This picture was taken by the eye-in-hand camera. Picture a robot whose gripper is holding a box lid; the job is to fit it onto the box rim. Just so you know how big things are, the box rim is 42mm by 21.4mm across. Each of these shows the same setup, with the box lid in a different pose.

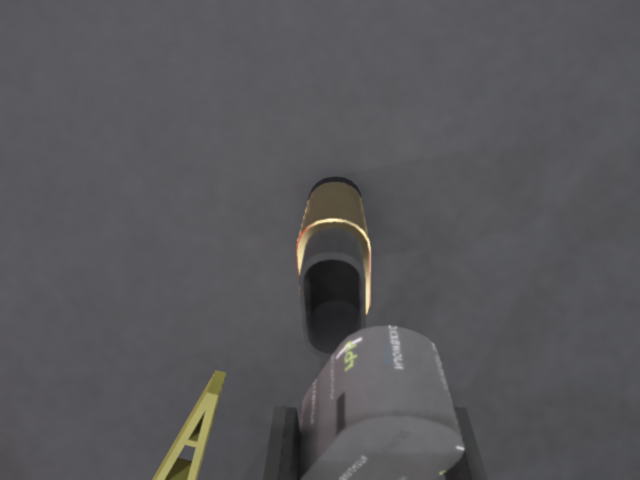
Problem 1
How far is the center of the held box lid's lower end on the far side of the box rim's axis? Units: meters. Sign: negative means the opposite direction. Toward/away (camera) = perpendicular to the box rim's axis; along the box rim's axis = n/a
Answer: 0.0073

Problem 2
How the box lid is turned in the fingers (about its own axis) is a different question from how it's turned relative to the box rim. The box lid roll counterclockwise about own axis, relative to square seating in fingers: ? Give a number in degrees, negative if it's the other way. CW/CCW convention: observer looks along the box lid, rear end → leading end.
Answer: -26

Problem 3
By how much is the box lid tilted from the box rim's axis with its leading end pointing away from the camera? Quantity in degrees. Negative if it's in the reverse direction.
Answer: -11

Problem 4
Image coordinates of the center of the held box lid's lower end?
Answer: (366, 383)

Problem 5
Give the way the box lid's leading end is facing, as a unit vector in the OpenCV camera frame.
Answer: [0.04, -0.56, 0.83]

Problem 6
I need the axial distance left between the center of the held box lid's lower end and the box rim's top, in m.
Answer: 0.0251 m

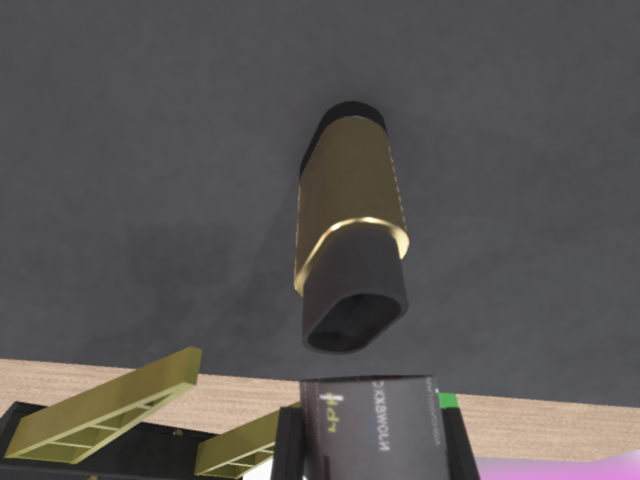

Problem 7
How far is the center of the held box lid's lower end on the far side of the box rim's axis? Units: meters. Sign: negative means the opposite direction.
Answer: -0.0022

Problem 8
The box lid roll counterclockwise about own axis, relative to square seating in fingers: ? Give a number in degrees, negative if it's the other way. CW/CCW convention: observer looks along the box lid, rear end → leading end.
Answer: -19

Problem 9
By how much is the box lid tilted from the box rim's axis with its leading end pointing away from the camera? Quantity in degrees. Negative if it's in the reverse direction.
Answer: -21

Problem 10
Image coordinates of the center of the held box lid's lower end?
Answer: (359, 377)

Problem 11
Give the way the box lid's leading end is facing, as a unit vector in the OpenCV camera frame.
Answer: [-0.05, -0.94, 0.33]

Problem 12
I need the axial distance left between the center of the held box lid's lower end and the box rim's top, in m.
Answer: 0.0158 m

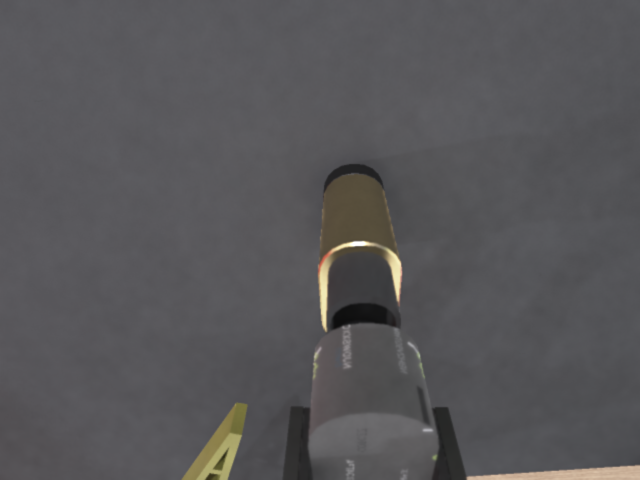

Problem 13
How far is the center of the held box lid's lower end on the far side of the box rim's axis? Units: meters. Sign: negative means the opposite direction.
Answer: 0.0000

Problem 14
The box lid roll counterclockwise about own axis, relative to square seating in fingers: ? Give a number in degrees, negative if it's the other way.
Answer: 0

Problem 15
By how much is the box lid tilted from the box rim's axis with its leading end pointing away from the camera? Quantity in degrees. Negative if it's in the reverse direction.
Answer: 0

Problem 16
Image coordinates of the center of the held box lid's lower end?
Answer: (365, 383)

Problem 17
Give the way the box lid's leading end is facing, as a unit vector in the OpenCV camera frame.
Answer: [0.04, -0.56, 0.83]

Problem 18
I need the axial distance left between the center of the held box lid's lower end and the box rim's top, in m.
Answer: 0.0123 m
